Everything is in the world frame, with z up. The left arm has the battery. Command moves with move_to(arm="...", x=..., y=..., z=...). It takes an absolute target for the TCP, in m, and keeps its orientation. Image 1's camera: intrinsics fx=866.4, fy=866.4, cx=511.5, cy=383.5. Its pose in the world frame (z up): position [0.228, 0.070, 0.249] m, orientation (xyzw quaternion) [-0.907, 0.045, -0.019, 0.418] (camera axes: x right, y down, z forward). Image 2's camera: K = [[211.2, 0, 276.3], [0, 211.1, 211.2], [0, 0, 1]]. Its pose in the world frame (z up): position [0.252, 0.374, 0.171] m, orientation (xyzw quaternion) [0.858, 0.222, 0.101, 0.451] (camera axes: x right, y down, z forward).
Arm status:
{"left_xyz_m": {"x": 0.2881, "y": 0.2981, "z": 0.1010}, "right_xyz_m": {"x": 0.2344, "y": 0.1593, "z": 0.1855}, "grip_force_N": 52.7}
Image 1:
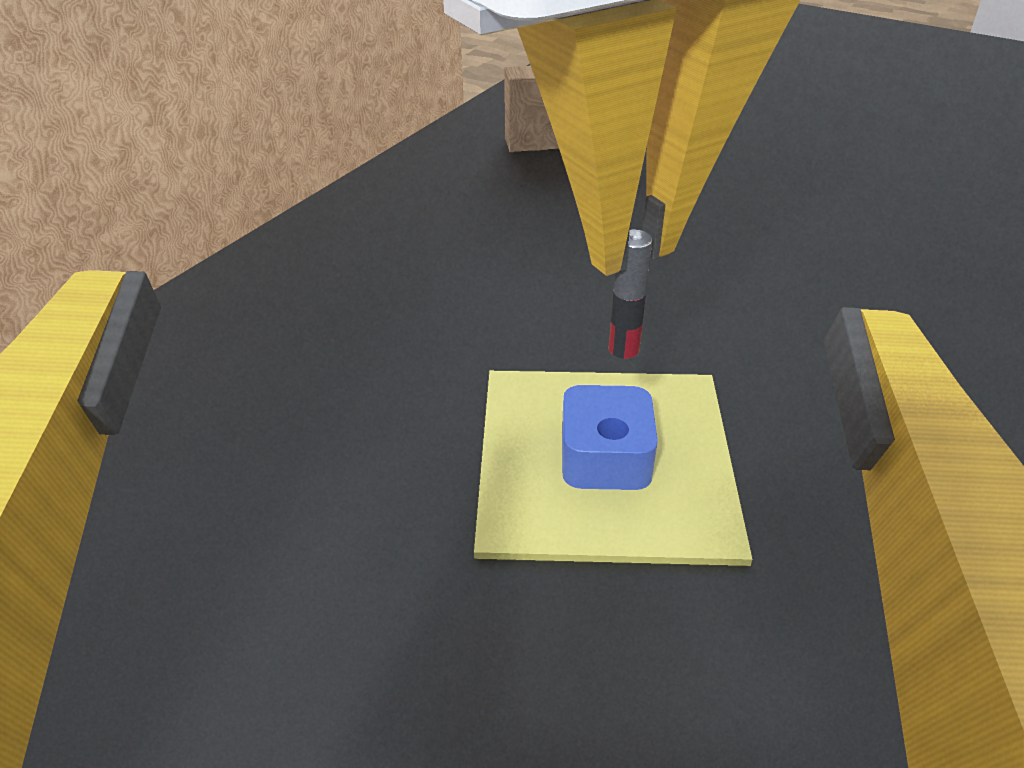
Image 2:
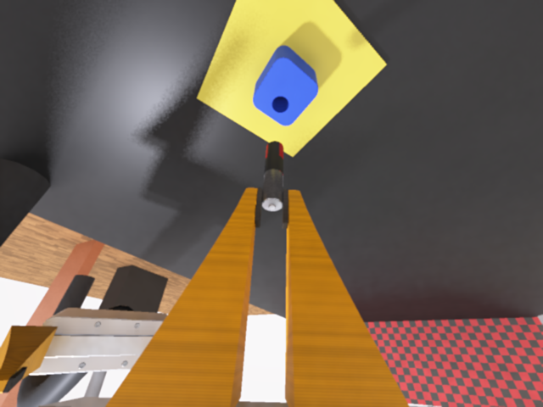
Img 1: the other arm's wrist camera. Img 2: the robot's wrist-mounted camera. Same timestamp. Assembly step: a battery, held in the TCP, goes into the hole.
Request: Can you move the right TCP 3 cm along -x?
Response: move_to(arm="right", x=0.2044, y=0.1593, z=0.1855)
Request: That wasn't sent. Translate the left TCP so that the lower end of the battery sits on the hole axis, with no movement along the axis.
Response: move_to(arm="left", x=0.2883, y=0.3030, z=0.1010)
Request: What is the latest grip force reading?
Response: 52.7 N
